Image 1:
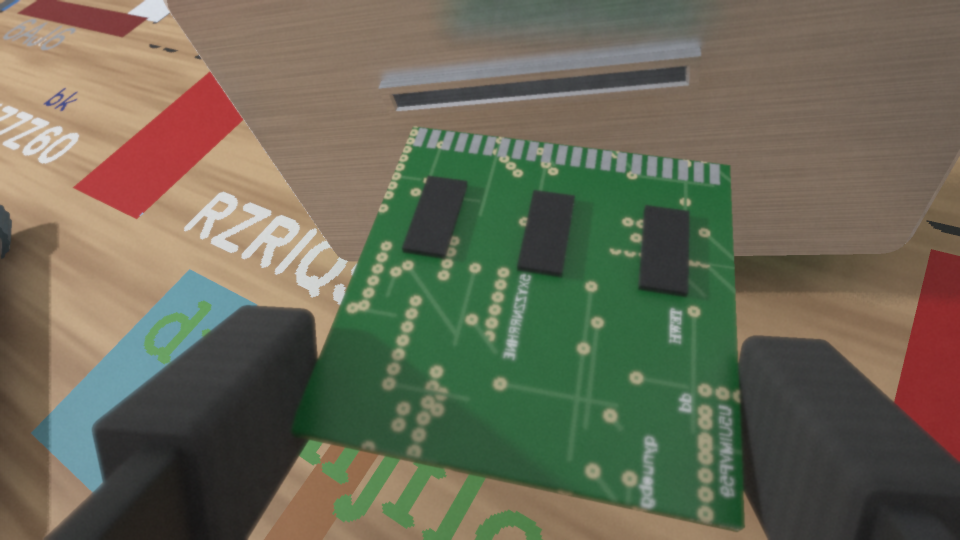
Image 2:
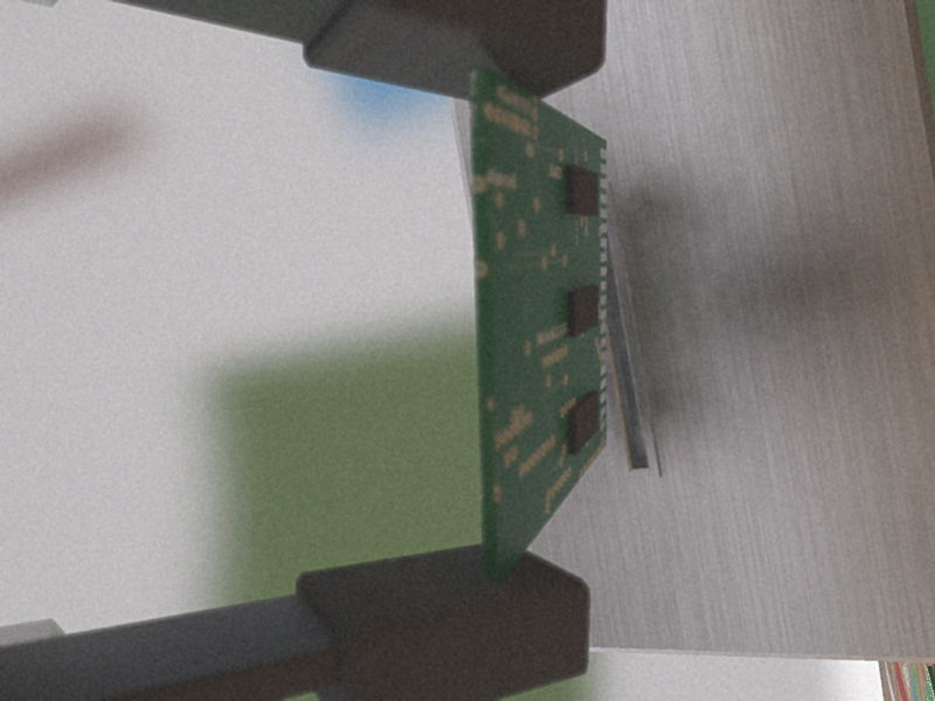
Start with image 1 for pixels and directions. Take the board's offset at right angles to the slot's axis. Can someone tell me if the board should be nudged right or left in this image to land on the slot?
It should be nudged left.
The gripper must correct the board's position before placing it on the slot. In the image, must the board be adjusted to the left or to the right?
To the left
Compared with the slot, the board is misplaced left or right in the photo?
Right
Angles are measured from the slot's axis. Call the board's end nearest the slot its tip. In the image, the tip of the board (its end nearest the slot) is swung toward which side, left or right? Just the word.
right
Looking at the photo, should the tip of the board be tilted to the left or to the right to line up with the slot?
To the left.
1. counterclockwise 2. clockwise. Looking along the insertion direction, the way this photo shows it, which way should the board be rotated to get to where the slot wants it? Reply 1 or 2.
1
